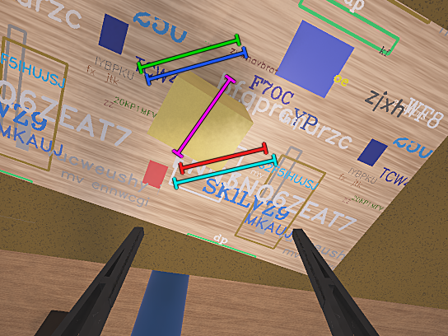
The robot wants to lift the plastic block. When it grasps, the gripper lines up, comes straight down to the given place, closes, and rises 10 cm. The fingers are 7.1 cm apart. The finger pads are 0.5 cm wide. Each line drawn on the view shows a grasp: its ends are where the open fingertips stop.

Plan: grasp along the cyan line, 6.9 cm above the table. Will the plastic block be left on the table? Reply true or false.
true
